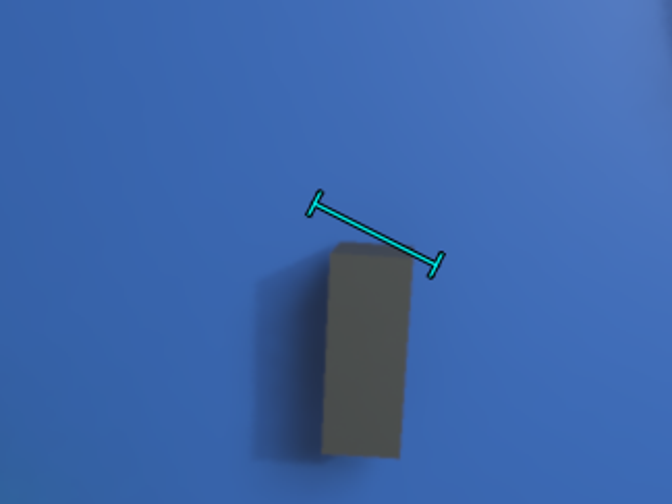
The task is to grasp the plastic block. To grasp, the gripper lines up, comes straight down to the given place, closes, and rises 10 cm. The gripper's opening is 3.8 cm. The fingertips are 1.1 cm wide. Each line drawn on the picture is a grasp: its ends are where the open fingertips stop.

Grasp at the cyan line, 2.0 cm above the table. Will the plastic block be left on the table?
Yes
